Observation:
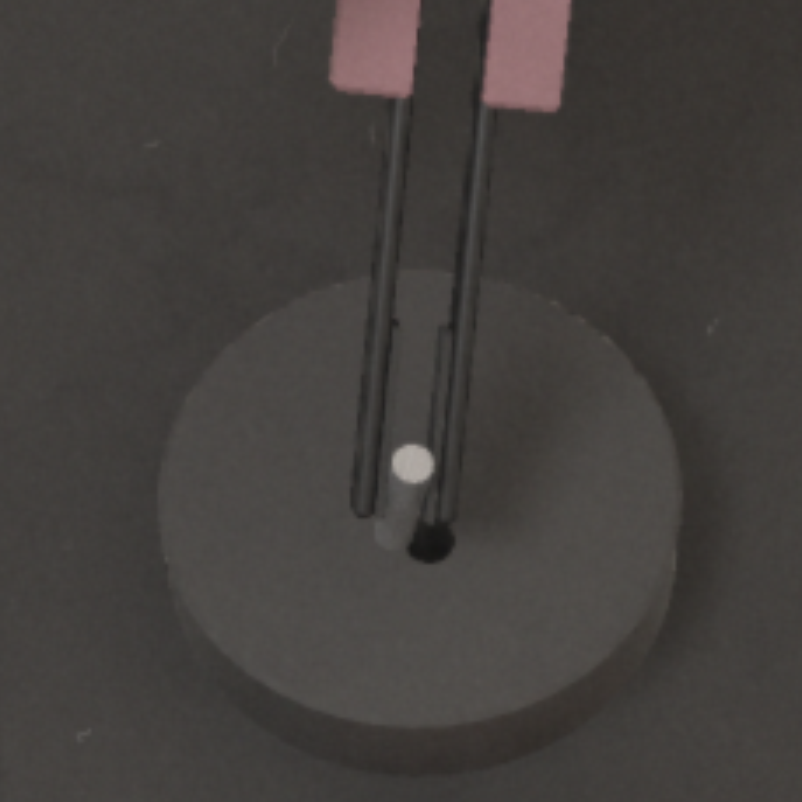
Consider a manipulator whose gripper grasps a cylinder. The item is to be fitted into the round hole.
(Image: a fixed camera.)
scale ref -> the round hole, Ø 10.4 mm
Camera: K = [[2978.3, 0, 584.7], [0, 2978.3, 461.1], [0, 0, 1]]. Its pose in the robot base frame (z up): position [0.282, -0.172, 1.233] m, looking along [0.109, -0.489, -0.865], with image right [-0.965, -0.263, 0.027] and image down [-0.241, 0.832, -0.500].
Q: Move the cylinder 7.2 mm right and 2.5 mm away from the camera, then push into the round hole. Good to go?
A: Not yet. Tilt the cylinder's rear end 8° left and 5° away from the camera, pivoting on its bottom. Then make that move, and push it straight in.

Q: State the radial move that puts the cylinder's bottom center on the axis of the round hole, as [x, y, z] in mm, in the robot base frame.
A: [-5.9, -4.7, 0.0]

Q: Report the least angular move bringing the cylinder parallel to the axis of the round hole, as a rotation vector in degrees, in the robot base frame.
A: [2, 9, 0]

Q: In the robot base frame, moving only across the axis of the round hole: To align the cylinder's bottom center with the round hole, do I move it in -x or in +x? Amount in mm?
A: -x, 5.9 mm

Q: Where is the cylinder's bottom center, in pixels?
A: (393, 532)

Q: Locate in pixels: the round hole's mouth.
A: (429, 541)

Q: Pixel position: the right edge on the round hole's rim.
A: (455, 539)

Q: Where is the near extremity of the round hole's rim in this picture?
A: (430, 563)

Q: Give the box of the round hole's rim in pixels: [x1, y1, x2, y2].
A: [404, 519, 454, 563]

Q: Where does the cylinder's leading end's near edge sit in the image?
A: (394, 550)

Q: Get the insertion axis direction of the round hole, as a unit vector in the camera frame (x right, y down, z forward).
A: [-0.03, 0.50, 0.87]

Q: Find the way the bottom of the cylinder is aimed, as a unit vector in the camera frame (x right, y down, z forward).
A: [-0.17, 0.43, 0.89]

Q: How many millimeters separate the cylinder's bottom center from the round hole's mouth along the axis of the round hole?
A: 8.9 mm

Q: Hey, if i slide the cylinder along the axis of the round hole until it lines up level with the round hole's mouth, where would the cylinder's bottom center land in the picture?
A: (394, 553)

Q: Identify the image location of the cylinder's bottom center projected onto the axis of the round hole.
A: (428, 519)

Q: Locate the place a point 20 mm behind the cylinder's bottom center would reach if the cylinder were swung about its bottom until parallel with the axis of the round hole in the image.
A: (390, 483)
